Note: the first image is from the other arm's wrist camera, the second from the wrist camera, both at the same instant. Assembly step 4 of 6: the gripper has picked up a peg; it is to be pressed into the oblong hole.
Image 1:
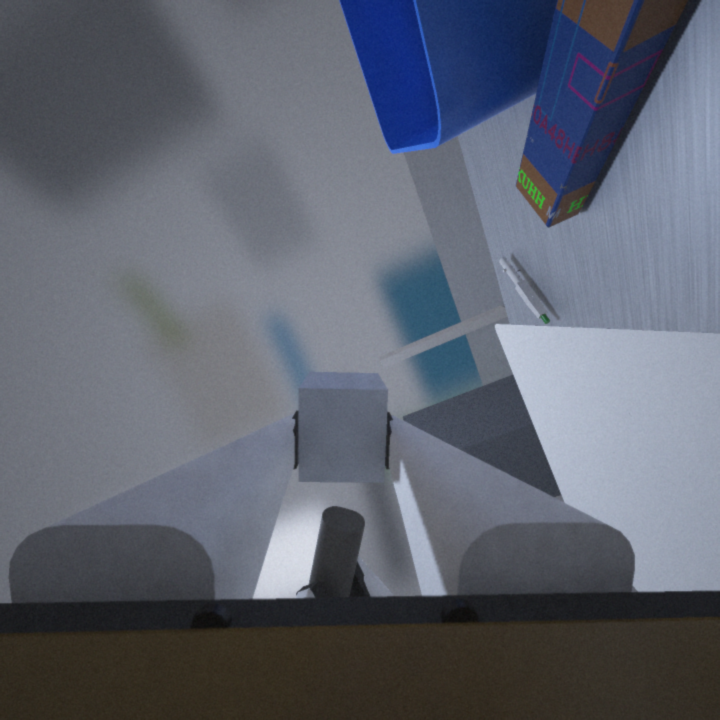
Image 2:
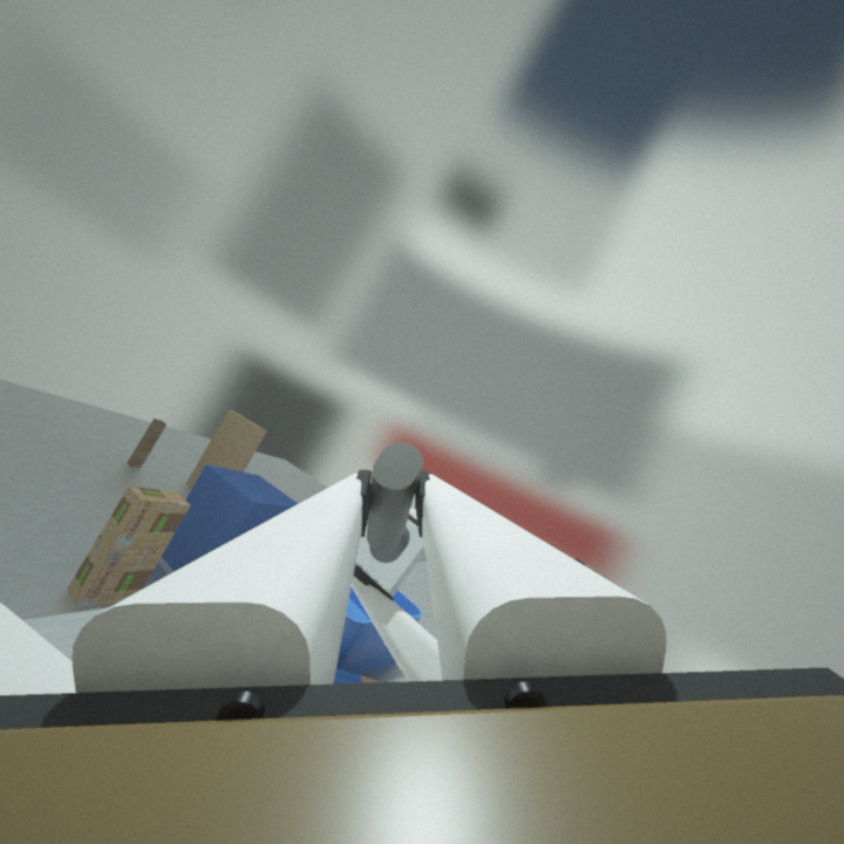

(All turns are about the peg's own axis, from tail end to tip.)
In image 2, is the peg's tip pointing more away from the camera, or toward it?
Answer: away
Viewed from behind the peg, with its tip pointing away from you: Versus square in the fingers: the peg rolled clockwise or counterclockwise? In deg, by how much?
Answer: 27° clockwise
